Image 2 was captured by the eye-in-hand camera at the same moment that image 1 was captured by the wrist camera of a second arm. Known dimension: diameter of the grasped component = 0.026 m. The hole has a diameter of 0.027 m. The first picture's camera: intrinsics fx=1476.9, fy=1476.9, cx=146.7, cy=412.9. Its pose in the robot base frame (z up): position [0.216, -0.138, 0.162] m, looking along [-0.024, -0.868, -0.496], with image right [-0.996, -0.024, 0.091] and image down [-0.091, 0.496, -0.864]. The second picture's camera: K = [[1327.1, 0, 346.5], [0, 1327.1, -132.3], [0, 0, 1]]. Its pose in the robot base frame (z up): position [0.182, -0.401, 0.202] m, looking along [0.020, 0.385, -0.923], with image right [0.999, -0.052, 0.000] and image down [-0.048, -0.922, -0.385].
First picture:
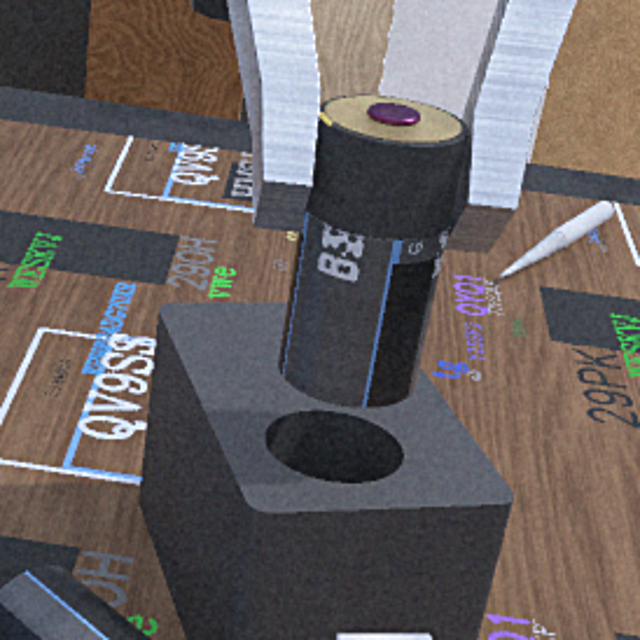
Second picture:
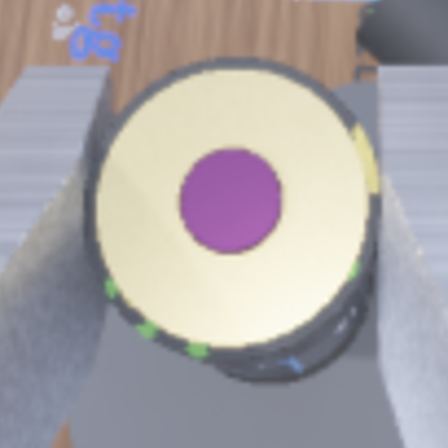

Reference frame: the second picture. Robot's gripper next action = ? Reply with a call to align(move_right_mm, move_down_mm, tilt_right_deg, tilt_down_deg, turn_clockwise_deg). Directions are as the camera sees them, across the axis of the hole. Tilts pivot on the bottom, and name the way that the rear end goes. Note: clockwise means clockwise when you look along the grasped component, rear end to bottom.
align(0.0, -0.1, 0, 0, 0)
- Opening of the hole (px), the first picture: [333, 445]
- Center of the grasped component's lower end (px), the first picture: [346, 374]
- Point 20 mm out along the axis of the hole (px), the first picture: [350, 353]
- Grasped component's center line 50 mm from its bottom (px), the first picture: [393, 118]
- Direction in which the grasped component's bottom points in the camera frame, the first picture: [-0.09, 0.86, 0.49]
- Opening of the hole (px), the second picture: [272, 276]
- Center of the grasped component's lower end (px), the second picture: [265, 264]
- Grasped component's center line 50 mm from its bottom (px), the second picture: [231, 201]
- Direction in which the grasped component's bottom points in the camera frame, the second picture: [0.00, 0.38, 0.92]
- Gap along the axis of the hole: 15 mm
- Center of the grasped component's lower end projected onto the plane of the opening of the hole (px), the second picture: [271, 277]
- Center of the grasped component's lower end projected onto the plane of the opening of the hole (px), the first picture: [334, 445]
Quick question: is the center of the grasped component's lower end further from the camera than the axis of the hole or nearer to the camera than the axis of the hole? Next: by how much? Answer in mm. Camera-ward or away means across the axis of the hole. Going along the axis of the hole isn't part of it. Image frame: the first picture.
0 mm
